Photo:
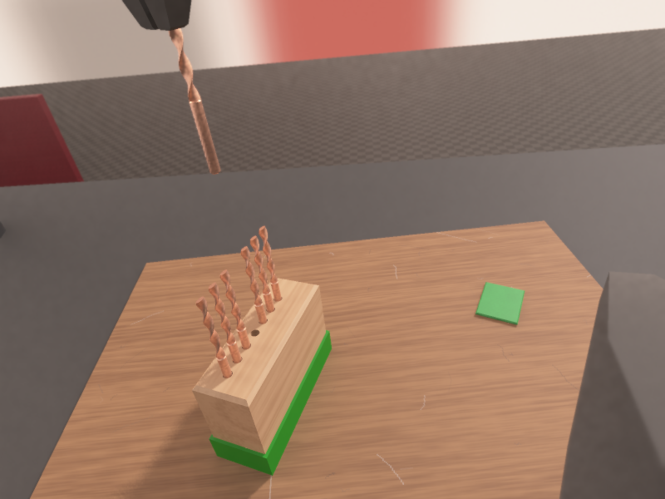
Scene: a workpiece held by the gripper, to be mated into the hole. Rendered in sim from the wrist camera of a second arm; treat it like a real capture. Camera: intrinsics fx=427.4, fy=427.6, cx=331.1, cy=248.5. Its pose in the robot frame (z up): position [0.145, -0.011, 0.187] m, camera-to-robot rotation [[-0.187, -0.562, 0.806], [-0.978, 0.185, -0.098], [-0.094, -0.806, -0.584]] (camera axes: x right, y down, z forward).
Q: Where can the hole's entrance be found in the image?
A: (255, 333)
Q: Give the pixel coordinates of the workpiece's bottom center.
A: (215, 172)
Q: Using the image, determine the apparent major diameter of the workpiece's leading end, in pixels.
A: 11
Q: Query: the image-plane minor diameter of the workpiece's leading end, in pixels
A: 4
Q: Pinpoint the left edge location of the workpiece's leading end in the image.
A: (210, 173)
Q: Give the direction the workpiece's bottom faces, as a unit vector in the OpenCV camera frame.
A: [0.11, 0.81, 0.58]
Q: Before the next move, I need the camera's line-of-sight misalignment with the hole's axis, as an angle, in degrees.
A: 45.5
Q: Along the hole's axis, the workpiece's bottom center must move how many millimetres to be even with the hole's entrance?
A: 76.6 mm
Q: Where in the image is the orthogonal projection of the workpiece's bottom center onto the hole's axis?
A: (209, 175)
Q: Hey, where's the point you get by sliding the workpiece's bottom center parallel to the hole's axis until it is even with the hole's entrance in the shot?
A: (259, 329)
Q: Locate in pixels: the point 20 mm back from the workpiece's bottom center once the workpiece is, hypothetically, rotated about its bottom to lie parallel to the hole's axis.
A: (199, 114)
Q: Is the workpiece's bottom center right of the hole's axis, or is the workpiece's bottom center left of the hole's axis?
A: right
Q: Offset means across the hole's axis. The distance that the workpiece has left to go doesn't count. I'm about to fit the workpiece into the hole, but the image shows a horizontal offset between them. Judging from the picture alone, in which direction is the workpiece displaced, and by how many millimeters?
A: Right, 2.1 mm.
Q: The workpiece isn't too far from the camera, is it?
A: Yes, it is.
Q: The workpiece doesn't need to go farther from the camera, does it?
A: No, it doesn't.
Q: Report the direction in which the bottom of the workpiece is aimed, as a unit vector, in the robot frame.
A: [-0.01, -0.01, -1.00]
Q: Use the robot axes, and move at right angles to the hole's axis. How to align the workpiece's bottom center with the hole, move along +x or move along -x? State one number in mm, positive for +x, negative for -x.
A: -1.8
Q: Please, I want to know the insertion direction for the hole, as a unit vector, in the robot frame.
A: [0.00, 0.00, -1.00]
